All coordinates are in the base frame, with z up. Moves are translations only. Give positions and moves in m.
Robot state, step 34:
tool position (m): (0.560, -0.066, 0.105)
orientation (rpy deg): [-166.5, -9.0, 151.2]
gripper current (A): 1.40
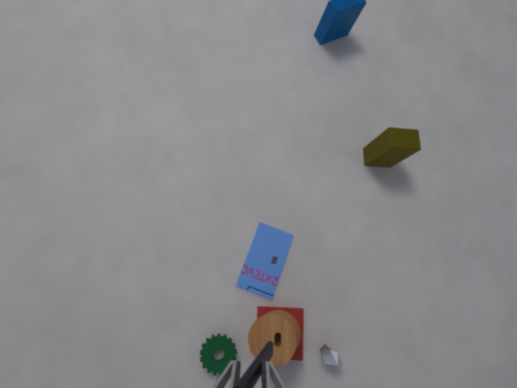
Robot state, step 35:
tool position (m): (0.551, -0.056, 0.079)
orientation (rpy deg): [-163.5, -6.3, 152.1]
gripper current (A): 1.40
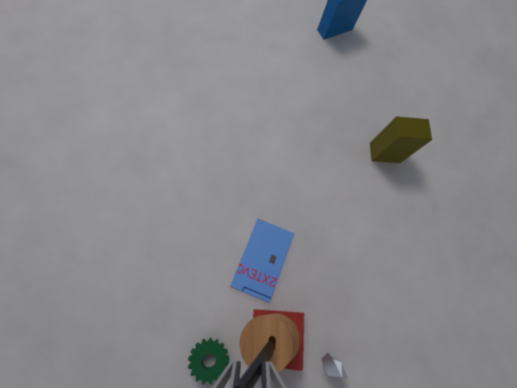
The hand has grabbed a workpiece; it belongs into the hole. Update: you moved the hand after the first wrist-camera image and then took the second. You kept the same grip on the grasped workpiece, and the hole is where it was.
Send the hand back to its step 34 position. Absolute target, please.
(0.560, -0.066, 0.105)
